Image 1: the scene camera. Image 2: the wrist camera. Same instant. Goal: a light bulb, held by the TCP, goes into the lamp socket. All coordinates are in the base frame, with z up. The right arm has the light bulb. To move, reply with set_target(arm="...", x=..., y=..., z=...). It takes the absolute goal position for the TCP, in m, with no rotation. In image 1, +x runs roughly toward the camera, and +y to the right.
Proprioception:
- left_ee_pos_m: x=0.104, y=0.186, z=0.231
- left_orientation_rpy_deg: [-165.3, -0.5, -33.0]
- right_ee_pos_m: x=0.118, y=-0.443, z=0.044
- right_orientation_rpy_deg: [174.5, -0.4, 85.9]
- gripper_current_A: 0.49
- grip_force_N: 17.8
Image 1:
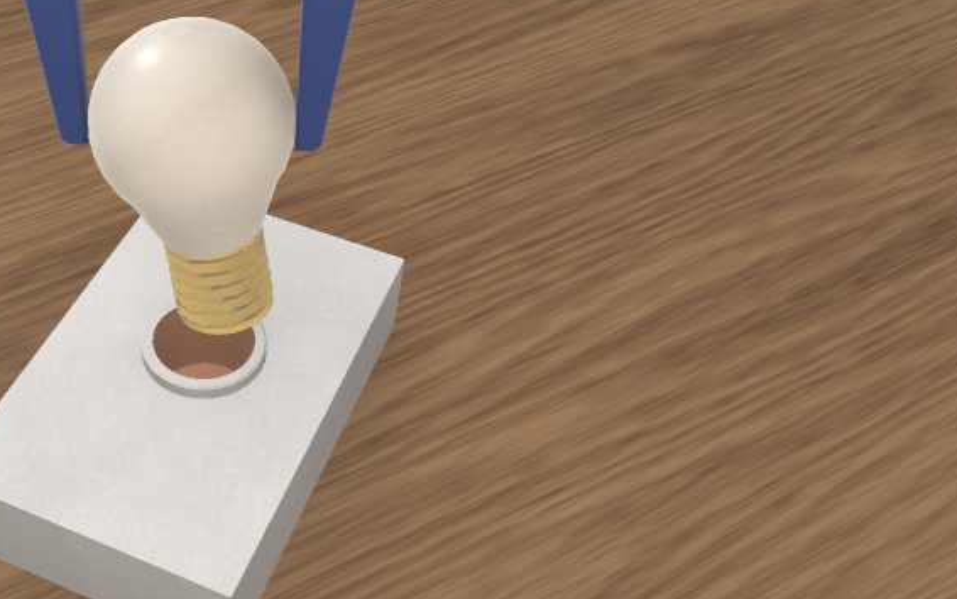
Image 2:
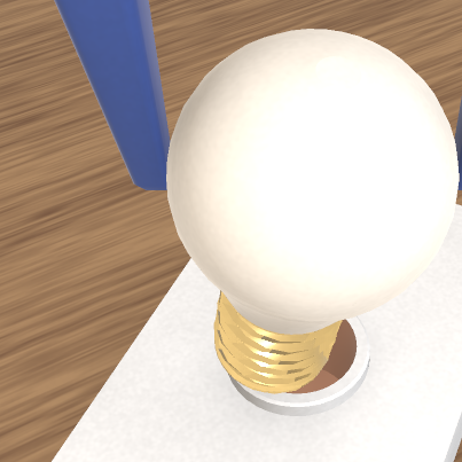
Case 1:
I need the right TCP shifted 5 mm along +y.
set_target(arm="right", x=0.118, y=-0.438, z=0.044)
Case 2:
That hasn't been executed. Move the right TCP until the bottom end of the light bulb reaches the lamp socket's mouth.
set_target(arm="right", x=0.121, y=-0.447, z=0.039)
